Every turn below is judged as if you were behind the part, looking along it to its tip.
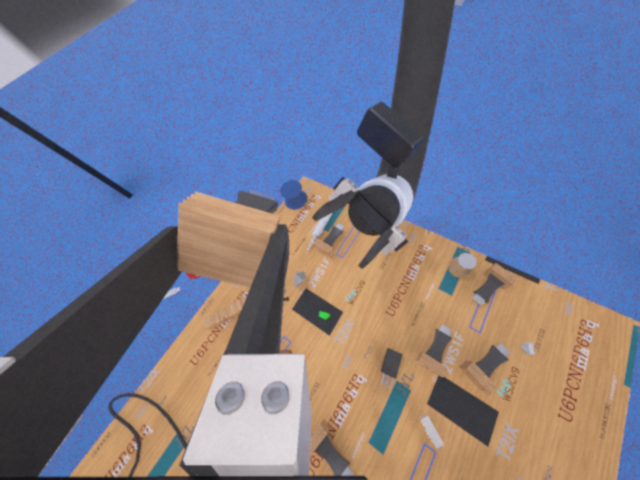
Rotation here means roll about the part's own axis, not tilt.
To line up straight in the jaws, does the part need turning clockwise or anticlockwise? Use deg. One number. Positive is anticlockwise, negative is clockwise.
+19
